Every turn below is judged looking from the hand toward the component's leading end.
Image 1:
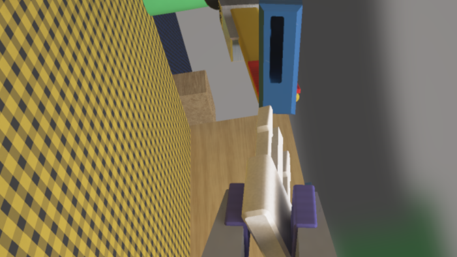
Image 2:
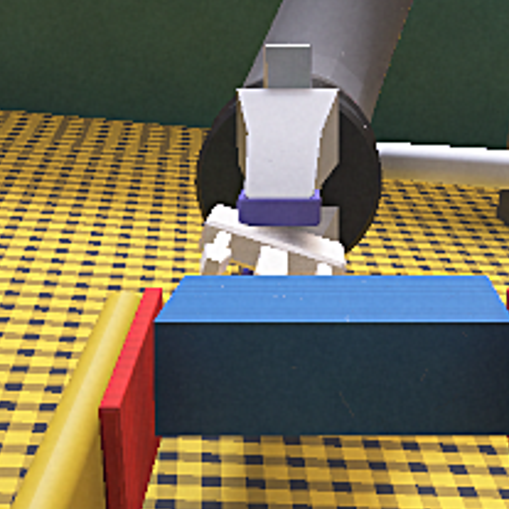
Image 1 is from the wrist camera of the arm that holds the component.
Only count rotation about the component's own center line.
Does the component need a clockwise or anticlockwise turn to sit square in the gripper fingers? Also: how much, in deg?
Clockwise, 18 deg

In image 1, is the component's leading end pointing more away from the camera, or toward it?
Away
